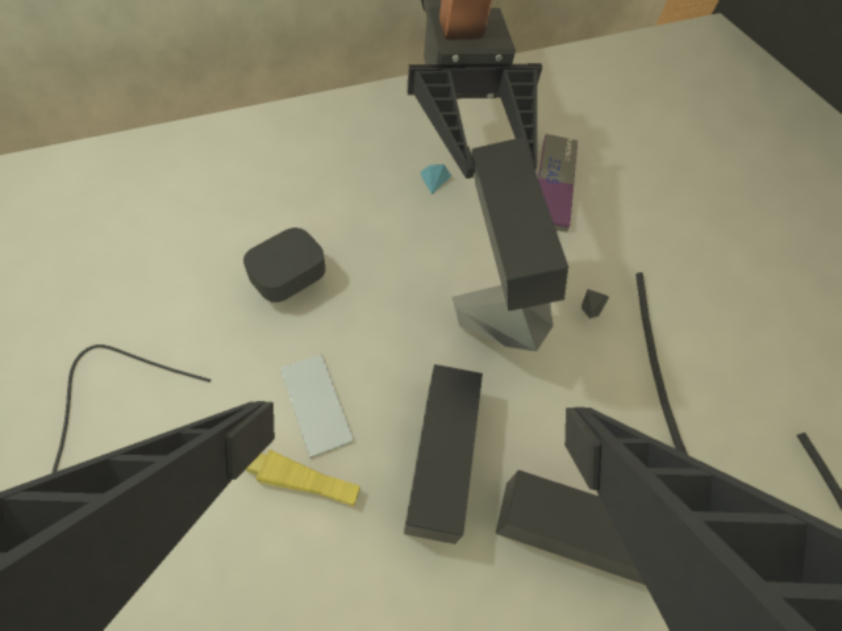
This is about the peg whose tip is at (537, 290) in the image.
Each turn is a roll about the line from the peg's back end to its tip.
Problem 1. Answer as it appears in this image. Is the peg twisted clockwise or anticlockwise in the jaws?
anticlockwise

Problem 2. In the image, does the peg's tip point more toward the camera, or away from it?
toward
